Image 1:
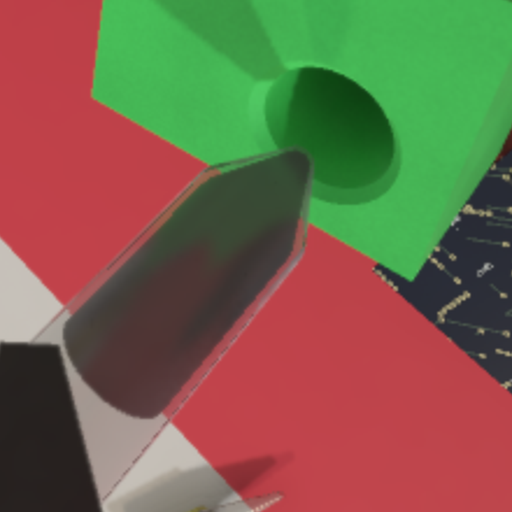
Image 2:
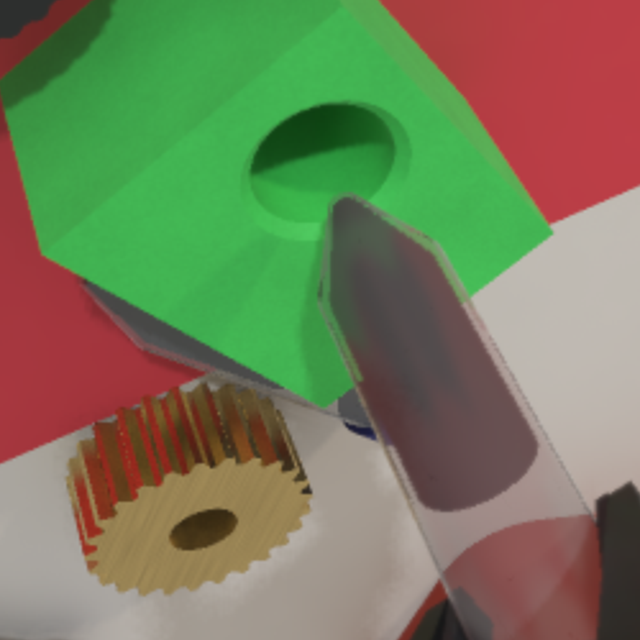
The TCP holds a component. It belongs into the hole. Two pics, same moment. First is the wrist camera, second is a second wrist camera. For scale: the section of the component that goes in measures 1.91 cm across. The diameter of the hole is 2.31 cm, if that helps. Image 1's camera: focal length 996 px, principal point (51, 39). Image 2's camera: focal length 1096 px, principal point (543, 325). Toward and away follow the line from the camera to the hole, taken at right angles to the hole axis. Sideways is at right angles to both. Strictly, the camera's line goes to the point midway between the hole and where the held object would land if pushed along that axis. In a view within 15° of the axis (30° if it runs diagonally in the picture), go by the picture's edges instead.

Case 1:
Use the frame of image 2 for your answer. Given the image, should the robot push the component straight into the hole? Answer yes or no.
Yes. It's lined up and straight, so guide it straight in.
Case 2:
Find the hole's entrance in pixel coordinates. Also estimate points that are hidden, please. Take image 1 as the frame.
(321, 134)
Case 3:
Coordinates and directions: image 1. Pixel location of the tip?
(300, 158)
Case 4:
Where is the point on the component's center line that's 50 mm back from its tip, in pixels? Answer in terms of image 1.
(116, 362)
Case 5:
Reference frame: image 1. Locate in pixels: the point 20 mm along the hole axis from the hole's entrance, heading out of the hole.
(259, 200)
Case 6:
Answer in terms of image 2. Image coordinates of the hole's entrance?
(328, 174)
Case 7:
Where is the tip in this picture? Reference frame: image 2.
(343, 204)
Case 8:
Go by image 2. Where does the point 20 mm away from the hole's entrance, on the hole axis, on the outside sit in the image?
(373, 262)
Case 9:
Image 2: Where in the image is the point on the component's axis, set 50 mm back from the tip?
(476, 465)
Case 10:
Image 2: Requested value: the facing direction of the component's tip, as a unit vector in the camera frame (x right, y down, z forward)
[-0.43, -0.70, 0.57]
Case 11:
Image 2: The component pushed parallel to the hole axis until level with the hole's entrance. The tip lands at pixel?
(327, 173)
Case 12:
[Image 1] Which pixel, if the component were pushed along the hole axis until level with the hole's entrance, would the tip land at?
(322, 135)
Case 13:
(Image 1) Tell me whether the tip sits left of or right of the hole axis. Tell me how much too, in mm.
0 mm
